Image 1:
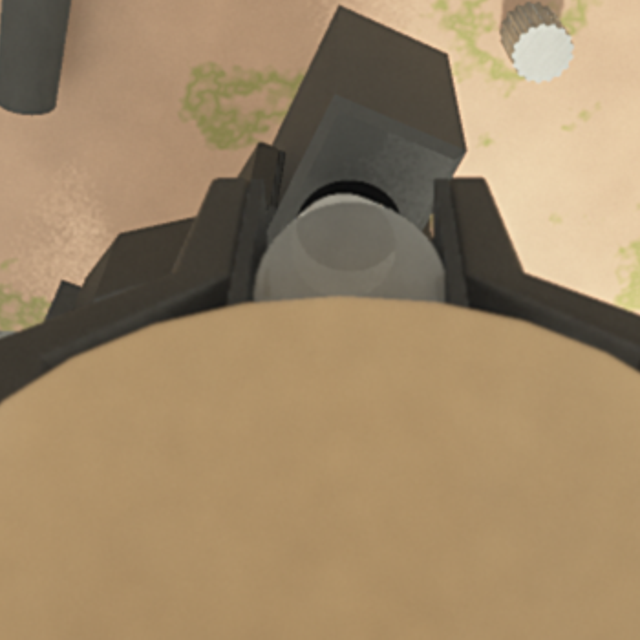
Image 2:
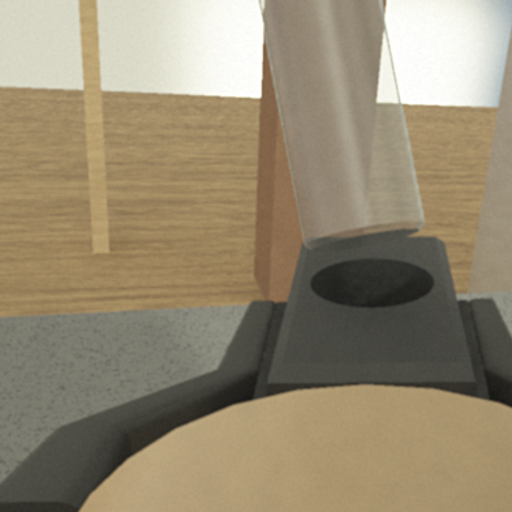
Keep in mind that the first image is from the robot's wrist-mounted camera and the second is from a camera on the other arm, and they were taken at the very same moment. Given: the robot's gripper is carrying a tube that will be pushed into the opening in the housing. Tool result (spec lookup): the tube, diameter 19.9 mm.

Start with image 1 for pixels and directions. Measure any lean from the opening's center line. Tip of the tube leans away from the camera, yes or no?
Yes
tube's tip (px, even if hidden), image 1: [343, 246]
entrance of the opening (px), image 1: [349, 226]
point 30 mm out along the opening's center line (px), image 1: [348, 314]
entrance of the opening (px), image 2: [372, 281]
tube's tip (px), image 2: [366, 240]
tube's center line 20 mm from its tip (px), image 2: [343, 120]
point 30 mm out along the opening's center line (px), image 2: [369, 99]
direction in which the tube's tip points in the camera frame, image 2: [0.19, 0.98, -0.01]
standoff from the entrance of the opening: 7 mm
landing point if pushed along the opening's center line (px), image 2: [366, 282]
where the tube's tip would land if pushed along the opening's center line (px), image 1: [344, 226]
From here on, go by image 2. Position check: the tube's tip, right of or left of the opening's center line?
left
